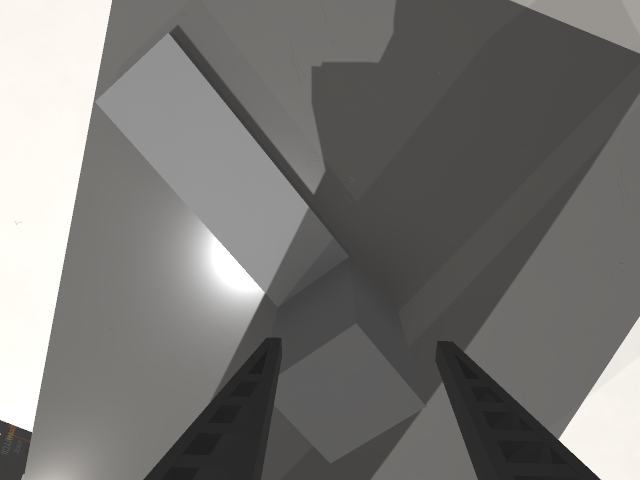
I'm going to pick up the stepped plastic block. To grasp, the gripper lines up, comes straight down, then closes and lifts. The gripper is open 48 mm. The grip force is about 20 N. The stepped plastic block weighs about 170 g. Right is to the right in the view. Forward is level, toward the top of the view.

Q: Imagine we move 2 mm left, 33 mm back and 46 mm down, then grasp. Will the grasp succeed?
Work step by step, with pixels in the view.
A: Open fingertips: [288, 357] and [400, 359]
Their height above the table: 43 mm
Way in: a finger hits the stepped plastic block at [413, 398].
Answer: No

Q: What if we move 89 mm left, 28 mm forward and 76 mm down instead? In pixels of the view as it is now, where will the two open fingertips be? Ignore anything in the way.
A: [102, 200] and [207, 201]

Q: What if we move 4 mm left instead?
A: [269, 347] and [423, 350]

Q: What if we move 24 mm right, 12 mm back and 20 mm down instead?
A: [354, 347] and [488, 350]
